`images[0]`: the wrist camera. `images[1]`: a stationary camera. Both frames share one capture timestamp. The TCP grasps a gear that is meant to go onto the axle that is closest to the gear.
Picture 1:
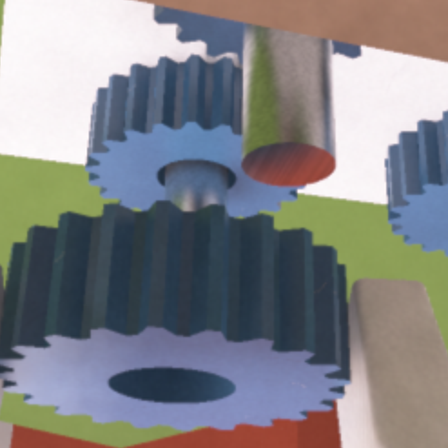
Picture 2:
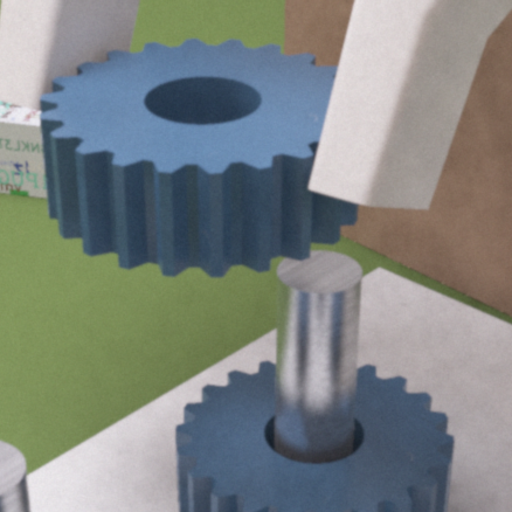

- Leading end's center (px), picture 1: (177, 273)
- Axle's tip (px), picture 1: (288, 165)
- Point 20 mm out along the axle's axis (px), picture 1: (290, 307)
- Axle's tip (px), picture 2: (319, 271)
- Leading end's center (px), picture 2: (204, 198)
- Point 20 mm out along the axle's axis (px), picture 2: (323, 150)
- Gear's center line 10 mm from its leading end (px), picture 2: (203, 135)
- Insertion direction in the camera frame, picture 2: [0.00, 0.80, 0.60]
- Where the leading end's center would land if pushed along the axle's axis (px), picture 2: (206, 272)
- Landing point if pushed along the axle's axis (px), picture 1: (182, 191)

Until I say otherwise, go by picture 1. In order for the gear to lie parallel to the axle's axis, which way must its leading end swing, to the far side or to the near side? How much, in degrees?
0.0°

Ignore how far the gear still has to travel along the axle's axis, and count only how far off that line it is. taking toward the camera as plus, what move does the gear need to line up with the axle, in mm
+8.8 mm
